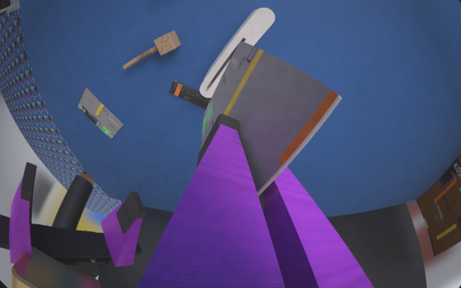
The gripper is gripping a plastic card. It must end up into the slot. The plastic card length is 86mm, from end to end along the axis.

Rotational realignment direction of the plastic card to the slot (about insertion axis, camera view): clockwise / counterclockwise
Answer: clockwise
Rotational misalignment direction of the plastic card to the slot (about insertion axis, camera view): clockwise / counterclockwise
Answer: counterclockwise
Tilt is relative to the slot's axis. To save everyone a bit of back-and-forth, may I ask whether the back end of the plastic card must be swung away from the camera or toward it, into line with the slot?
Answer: Away
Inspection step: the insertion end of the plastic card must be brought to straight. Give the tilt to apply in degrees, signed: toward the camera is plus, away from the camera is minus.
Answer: 7°
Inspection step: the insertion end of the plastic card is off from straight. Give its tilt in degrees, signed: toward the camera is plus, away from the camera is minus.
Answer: -7°
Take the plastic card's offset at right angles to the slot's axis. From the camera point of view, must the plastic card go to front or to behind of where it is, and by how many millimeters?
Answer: To behind, 1 mm
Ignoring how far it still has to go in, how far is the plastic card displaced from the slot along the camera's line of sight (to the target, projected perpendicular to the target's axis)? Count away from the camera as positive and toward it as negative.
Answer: -1 mm
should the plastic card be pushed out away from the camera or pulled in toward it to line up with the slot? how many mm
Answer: pushed out away from the camera, 1 mm
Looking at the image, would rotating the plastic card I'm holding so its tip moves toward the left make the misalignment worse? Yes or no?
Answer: Yes
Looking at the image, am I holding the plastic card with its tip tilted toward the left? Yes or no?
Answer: Yes
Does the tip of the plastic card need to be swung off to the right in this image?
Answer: Yes.
